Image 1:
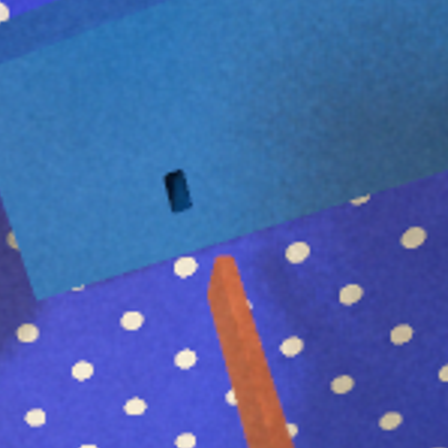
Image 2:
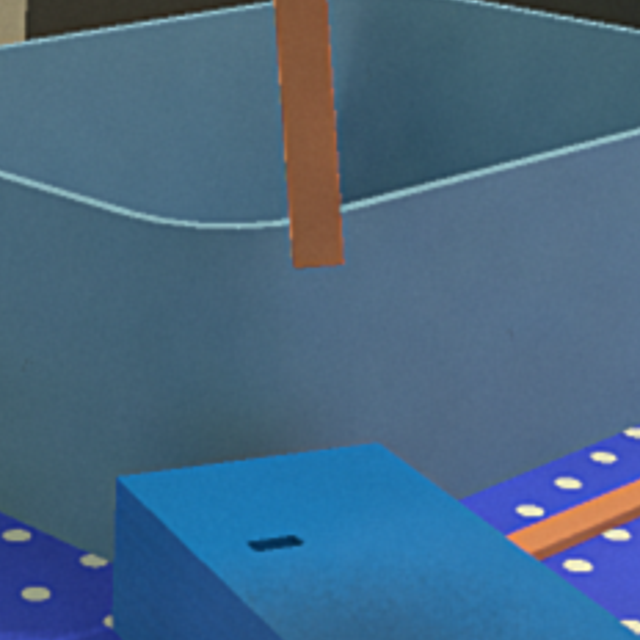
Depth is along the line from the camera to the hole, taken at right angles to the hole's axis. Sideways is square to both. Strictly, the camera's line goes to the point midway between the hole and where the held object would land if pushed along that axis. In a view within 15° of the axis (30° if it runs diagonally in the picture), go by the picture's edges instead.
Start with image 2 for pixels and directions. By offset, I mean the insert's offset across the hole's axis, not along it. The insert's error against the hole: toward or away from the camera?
Away

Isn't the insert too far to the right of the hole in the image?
Yes

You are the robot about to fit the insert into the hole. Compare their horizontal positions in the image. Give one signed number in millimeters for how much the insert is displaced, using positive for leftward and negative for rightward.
-4.0 mm

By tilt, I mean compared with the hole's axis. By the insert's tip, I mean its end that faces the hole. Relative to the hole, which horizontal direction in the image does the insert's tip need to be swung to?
Left
